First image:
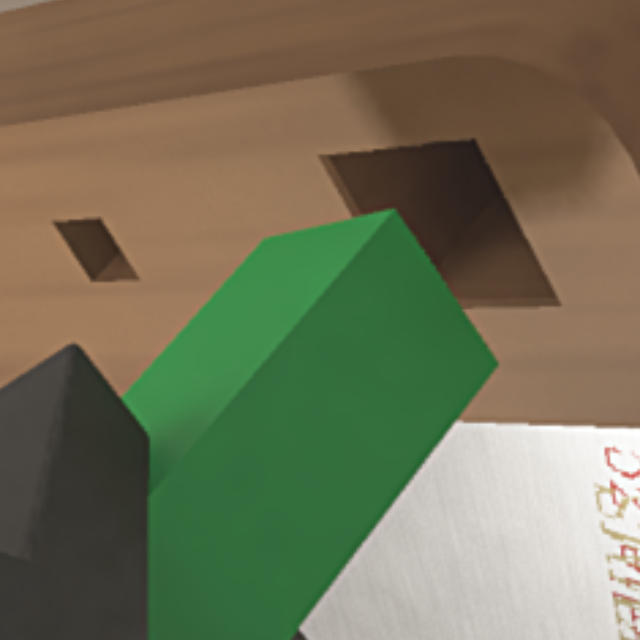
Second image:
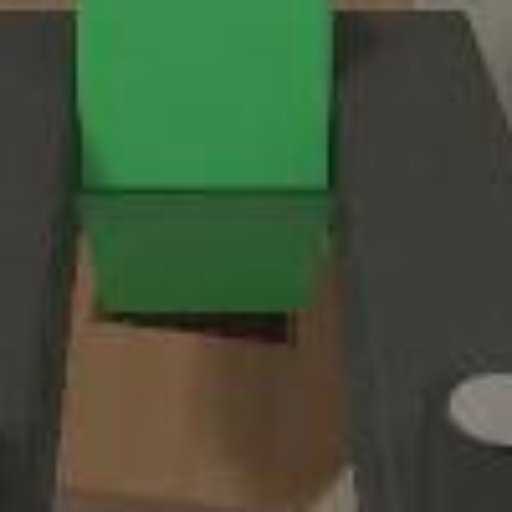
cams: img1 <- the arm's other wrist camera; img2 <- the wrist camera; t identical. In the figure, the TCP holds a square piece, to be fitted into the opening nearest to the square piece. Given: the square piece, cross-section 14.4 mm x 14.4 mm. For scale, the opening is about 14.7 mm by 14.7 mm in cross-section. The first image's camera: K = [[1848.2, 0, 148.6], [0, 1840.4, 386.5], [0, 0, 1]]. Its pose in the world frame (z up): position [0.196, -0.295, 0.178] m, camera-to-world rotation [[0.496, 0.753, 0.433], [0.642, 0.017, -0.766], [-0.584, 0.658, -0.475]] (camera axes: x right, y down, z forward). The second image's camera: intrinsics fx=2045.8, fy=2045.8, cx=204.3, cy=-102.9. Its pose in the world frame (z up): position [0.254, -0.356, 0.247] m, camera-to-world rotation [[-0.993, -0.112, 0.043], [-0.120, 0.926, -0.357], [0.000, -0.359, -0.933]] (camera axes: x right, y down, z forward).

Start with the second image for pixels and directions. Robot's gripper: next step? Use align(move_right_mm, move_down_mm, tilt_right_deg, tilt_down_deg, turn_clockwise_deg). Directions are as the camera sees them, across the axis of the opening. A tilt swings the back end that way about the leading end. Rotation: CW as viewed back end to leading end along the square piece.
align(0.0, 0.0, 0, 0, 7)
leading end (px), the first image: (381, 295)
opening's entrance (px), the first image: (437, 228)
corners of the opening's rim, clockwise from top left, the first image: (323, 158), (471, 142), (554, 301), (407, 305)
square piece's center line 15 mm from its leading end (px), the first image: (269, 431)
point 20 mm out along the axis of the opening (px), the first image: (293, 402)
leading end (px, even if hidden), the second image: (204, 214)
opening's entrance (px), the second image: (204, 236)
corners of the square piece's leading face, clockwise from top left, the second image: (114, 124), (295, 124), (298, 306), (111, 306)
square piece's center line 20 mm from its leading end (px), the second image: (204, 147)
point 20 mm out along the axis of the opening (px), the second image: (204, 176)
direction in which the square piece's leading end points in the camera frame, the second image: [0.00, 0.36, 0.93]
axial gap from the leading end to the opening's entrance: 8.0 mm
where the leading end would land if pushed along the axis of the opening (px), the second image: (204, 236)
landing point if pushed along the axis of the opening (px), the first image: (437, 229)
